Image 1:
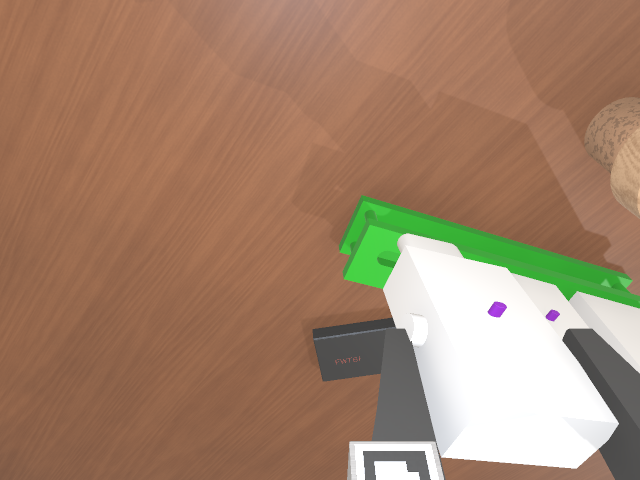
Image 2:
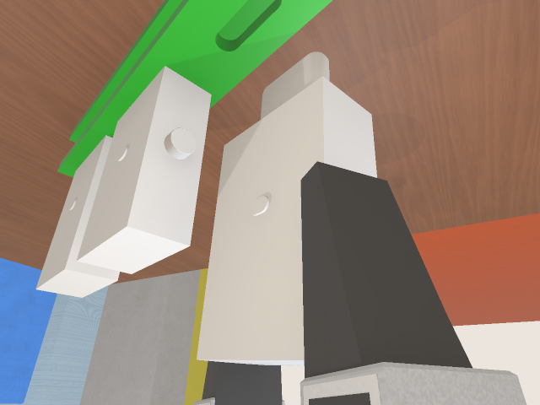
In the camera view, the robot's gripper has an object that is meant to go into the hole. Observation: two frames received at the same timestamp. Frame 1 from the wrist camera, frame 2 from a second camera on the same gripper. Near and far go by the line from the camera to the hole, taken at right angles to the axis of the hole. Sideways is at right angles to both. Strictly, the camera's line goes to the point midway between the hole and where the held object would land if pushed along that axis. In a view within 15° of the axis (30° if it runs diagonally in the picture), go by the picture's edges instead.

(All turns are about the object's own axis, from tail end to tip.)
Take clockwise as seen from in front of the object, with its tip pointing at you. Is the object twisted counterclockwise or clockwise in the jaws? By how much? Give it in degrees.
18° counterclockwise
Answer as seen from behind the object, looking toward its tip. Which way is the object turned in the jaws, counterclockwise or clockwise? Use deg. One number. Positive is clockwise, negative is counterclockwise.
18
